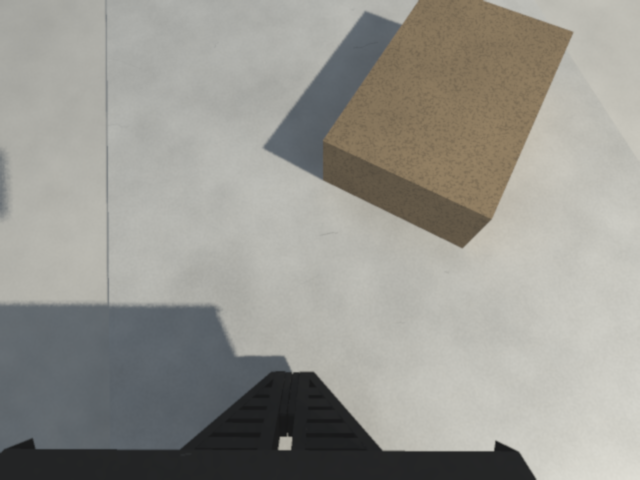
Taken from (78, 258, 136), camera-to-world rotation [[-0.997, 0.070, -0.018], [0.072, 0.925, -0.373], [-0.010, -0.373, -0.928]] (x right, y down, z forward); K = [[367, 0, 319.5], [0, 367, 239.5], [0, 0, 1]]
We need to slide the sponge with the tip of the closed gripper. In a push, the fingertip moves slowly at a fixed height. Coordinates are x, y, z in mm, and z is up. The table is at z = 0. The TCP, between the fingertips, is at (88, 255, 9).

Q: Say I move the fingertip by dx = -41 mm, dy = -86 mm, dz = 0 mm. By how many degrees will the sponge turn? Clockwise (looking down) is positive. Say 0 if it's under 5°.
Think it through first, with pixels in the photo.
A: The push goes from (292, 381) to (382, 152).
In the photo, it goes mostly up.
The center of mass is at (445, 107). Projected to the push's height, it's at (442, 115).
The push's line passes left of the center of mass.
Pushing up, left of the center of mass, turns it clockwise.
Answer: 7

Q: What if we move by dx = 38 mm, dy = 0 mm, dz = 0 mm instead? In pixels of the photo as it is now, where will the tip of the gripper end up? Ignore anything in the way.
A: (175, 390)

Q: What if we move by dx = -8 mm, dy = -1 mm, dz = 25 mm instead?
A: (315, 375)
